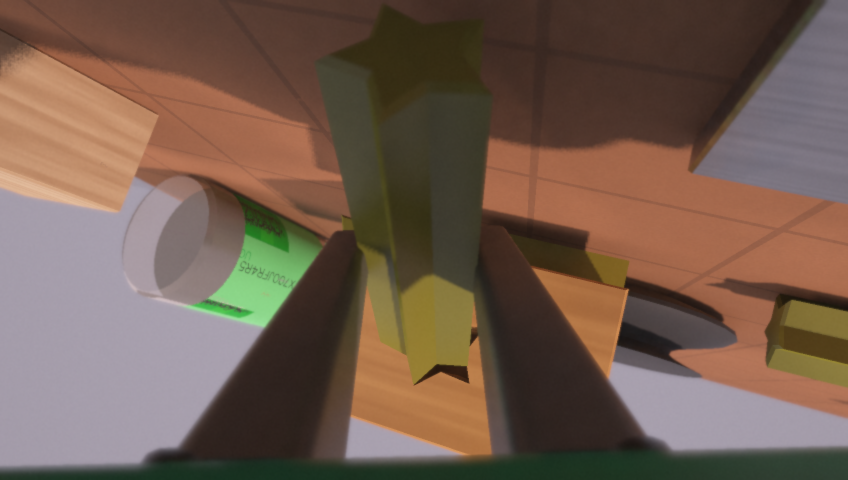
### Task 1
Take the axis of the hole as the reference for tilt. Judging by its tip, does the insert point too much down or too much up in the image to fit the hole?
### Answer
down

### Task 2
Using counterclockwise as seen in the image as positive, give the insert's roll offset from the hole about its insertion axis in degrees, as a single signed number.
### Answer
20

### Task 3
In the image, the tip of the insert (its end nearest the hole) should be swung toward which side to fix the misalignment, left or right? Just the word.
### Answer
right

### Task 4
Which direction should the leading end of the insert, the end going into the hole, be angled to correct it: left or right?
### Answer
right

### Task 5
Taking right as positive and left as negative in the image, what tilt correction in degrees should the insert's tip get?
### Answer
10°
